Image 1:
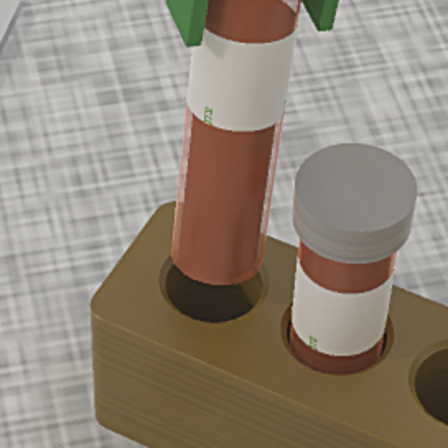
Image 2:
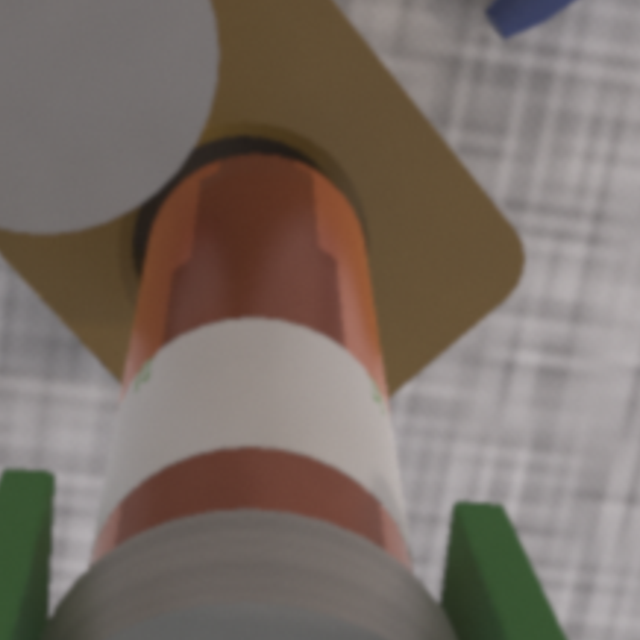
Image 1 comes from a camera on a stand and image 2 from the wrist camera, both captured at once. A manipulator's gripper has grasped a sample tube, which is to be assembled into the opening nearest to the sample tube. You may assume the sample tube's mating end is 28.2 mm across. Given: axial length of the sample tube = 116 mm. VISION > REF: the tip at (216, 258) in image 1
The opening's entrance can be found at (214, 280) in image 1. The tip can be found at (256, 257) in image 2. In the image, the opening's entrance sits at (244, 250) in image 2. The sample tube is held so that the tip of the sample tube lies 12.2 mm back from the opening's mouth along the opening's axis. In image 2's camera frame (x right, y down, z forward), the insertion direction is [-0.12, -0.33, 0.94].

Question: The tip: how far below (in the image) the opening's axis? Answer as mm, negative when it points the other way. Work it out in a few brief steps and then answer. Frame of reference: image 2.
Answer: Tip at (256, 257), opening at (244, 250)
Gap along the axis ≈ 12.2 mm
Pushed straight in, it lands at (245, 239)
Its miss has a component of 10.3 px toward the top of the picture
Scale that way ≈ 7.23 px/mm
Offset = 10.3 / 7.23 = 1.4 mm
So: -1.4

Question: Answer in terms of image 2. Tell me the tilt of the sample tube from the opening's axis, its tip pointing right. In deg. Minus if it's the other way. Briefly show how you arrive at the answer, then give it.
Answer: Tip at (256, 257)
50 mm back along its center line: (253, 419)
If it were straight, that would be at (318, 356)
The difference has a component of 63.1 px left
At about 9.53 px/mm, that's 63.1 / 9.53 = 6.6 mm
Its rear end leans asin(6.6 / 50) = 8° that way, so its tip points right
So: 8

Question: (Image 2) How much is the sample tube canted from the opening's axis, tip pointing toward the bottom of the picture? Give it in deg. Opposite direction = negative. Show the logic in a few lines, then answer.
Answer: Tip at (256, 257)
50 mm back along its center line: (253, 419)
If it were straight, that would be at (318, 356)
The difference has a component of 62.4 px toward the bottom of the picture
At about 9.26 px/mm, that's 62.4 / 9.26 = 6.7 mm
Its rear end leans asin(6.7 / 50) = 8° that way, so its tip points toward the top of the picture
So: -8
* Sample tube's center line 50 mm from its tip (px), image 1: (233, 123)
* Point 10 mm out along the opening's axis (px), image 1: (214, 259)
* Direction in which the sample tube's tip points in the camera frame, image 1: [-0.07, 0.78, 0.62]
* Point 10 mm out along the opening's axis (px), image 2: (253, 265)
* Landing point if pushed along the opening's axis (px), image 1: (215, 283)
